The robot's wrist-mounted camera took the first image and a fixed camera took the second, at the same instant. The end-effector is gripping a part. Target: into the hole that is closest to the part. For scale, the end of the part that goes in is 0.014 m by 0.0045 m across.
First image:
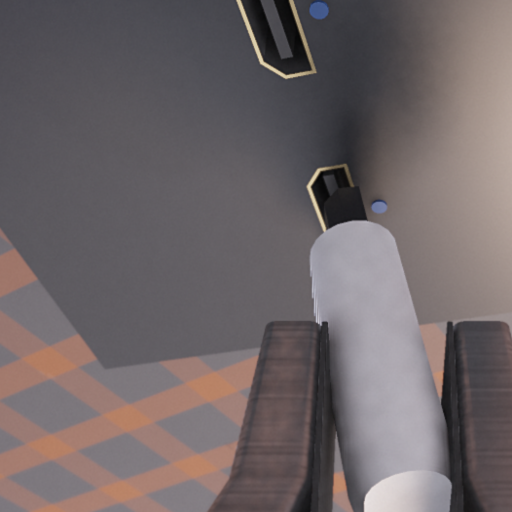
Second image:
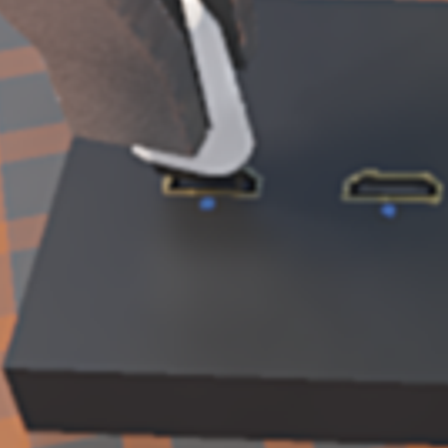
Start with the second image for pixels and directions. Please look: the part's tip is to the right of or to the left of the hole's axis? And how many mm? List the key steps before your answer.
Tip at (203, 173), hole at (213, 180)
Gap along the axis ≈ 1.9 mm
Pushed straight in, it lands at (204, 181)
Its miss has a component of 8.7 px left
Scale that way ≈ 6.37 px/mm
Offset = 8.7 / 6.37 = 1.4 mm
Final answer: left, 1.4 mm
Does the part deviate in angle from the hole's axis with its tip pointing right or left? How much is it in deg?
right, 3°
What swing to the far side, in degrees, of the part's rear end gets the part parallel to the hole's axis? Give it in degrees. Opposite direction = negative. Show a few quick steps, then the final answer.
Tip at (203, 173)
10 mm back along its center line: (191, 138)
If it were straight, that would be at (192, 128)
The difference has a component of 8.1 px to the near side
At about 4.51 px/mm, that's 8.1 / 4.51 = 1.8 mm
Its rear end leans asin(1.8 / 10) = 10° that way, so its tip points to the far side
Final answer: 10
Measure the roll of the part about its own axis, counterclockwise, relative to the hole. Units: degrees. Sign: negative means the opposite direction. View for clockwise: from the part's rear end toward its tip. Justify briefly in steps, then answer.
Across its tip, its midline runs from (161, 163) to (244, 182)
Matched to the hole, that would run from (159, 171) to (246, 174)
So it's rolled about 12° clockwise
Final answer: -12
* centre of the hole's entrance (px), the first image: (339, 211)
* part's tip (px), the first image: (342, 229)
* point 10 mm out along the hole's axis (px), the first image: (336, 268)
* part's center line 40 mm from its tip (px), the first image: (401, 488)
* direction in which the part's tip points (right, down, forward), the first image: [-0.18, -0.73, 0.66]
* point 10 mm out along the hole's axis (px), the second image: (203, 136)
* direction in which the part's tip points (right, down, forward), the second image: [-0.01, 0.49, 0.87]
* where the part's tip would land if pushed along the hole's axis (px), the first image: (343, 219)
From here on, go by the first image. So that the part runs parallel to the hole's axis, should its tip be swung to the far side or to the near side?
near side
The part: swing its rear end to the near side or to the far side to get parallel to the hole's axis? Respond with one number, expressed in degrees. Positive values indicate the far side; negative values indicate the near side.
4
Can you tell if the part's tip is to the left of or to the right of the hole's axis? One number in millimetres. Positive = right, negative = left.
0.5
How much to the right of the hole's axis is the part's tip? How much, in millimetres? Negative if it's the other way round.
0.5
